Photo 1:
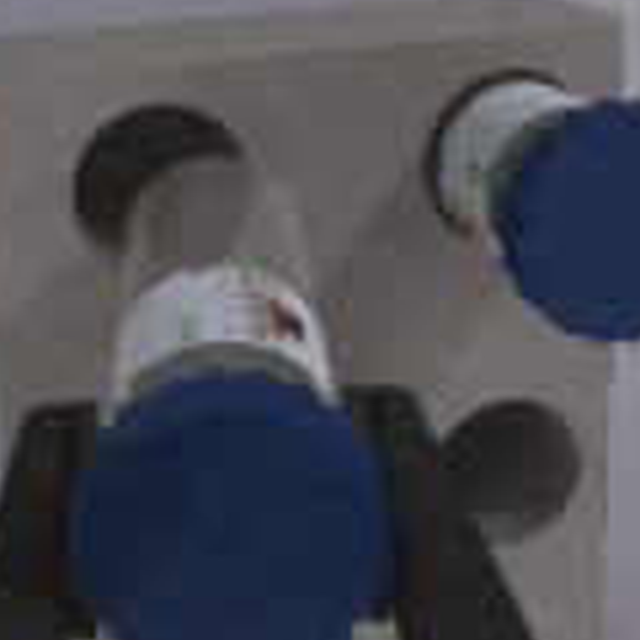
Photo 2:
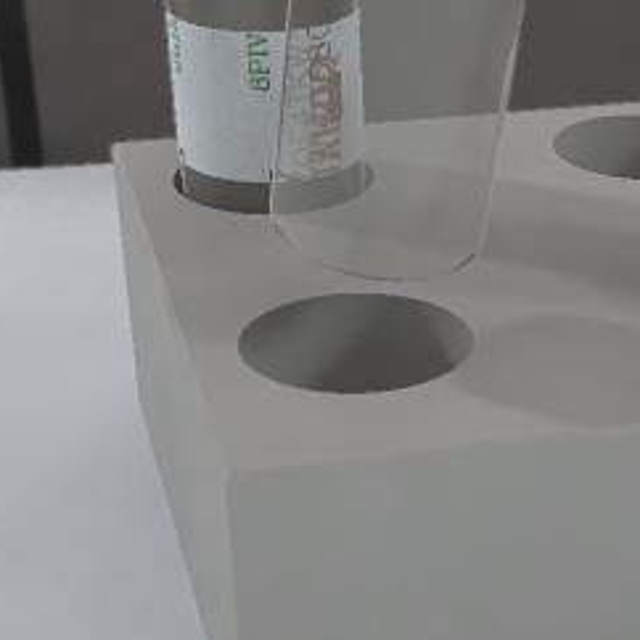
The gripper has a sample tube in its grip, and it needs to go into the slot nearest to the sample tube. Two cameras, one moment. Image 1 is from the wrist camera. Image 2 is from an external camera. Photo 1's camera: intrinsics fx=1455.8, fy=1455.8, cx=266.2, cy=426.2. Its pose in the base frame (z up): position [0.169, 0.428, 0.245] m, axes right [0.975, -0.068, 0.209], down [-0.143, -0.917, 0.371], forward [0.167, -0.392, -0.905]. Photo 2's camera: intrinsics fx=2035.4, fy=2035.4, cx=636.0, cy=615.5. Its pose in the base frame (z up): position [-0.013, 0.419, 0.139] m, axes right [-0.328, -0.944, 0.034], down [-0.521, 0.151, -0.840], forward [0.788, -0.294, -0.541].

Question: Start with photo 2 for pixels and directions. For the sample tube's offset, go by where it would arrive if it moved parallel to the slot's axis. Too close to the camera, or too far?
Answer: Too far.
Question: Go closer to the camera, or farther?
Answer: Closer.
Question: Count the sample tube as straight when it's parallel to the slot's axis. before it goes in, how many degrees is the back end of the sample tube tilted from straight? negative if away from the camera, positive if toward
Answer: +8°
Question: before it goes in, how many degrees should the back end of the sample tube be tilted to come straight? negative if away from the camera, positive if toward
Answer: -8°
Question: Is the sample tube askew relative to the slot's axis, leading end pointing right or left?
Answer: left
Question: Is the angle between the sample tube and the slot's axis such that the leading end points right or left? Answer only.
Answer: left
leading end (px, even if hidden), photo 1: (213,237)
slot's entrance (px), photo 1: (163,196)
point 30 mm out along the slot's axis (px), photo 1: (197,250)
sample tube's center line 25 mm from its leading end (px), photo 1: (217,313)
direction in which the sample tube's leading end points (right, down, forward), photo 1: [-0.05, -0.49, 0.87]
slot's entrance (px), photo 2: (356,340)
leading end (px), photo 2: (376,229)
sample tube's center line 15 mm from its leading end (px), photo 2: (392,107)
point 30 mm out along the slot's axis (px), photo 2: (345,79)
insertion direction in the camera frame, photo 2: [-0.03, 0.84, 0.54]
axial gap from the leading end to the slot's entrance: 11.0 mm
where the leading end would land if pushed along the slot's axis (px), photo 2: (380,319)
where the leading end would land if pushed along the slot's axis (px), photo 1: (199,218)
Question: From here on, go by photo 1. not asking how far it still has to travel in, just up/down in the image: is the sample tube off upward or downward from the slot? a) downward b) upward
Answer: a
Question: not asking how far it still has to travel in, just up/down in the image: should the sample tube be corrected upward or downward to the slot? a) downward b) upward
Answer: b
